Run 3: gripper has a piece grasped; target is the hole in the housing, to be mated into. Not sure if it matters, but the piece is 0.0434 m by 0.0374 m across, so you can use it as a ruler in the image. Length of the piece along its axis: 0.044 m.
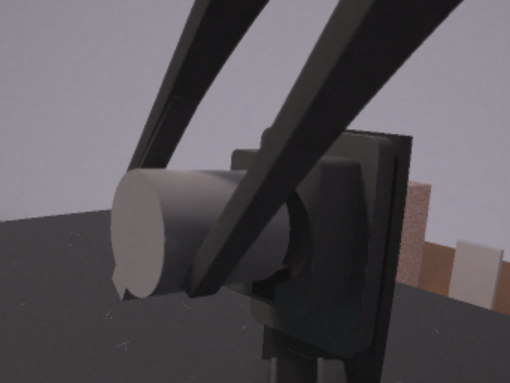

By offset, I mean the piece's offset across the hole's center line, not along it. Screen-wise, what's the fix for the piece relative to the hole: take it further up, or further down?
Take it further down on the screen.

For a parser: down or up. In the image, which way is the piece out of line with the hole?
up

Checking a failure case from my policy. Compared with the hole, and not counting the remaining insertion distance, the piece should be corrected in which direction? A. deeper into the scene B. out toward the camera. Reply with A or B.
A

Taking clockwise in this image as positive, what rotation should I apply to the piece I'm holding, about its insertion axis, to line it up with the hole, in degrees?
-32°

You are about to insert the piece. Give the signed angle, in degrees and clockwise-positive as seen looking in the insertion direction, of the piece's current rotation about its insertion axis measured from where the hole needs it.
+32°

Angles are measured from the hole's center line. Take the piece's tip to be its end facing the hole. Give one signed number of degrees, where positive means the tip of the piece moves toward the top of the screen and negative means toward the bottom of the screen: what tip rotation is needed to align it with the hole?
4

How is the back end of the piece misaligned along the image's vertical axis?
Tilted up

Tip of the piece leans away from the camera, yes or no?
No

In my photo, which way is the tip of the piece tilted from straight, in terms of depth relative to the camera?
Toward the camera

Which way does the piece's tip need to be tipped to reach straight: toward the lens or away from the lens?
Away from the lens, by 6°.
